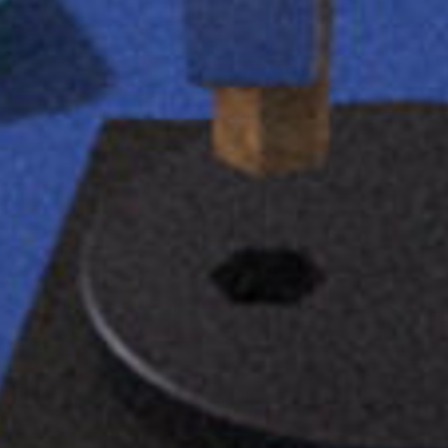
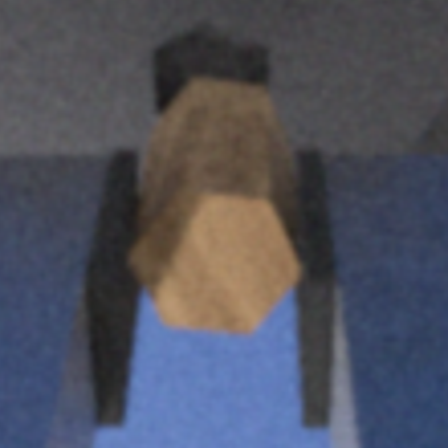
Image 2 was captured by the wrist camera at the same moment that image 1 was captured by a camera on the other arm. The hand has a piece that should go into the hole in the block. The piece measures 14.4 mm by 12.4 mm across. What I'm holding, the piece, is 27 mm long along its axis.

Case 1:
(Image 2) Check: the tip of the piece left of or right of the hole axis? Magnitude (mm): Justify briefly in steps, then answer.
Leading end at (221, 139), hole at (211, 80)
Gap along the axis ≈ 19.2 mm
Pushed straight in, it lands at (224, 72)
Its miss has a component of 12.9 px right
Scale that way ≈ 8.59 px/mm
Offset = 12.9 / 8.59 = 1.5 mm
Answer: 1.5 mm right
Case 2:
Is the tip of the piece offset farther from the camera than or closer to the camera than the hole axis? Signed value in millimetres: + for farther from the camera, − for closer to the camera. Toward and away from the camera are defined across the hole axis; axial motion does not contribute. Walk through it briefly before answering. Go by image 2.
Image 2: leading end at (221, 139), hole at (211, 80)
Image 1: leading end at (272, 147), hole at (268, 276)
Let g be the gap along the axis, d the offset away from image 2's camera, and s the offset to the right in image 2
s ≈ 1.5 mm
In image 2 it looks 5.9 mm out along the axis: 0.37 g + 0.93 d - 0.01 s = 5.9
In image 1 it looks 15.4 mm out along the axis: 0.85 g + 0.1 d - 0.52 s = 15.4
Solving: g = 19.2 mm, d = -1.3 mm
Answer: -1.3
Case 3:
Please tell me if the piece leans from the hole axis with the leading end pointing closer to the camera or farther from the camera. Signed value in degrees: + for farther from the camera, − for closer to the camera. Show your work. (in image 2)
If it were straight, the piece would be seen about 24° from end-on
It's seen about 22° from end-on
Its back end leans 24 - 22 = 2° closer to the camera, so its leading end points farther from the camera
Answer: 2
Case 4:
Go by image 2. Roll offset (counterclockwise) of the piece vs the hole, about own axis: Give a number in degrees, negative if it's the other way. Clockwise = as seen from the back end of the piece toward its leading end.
23
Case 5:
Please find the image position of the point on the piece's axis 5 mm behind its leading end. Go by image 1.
(272, 111)
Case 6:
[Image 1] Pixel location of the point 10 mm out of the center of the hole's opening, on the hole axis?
(266, 207)
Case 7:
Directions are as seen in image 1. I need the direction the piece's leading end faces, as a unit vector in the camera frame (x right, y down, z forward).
[-0.03, 0.90, 0.44]
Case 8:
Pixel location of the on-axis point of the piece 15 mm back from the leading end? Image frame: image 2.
(218, 201)
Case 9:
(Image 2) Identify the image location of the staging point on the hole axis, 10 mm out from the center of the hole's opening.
(208, 114)
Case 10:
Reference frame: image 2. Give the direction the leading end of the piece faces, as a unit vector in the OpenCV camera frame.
[0.00, -0.42, 0.91]
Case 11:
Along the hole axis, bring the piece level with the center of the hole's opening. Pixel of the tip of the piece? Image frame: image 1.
(275, 283)
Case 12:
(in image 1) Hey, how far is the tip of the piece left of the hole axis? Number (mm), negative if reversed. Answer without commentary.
-0.9
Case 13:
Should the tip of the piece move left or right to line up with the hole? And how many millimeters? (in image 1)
0.9 mm left
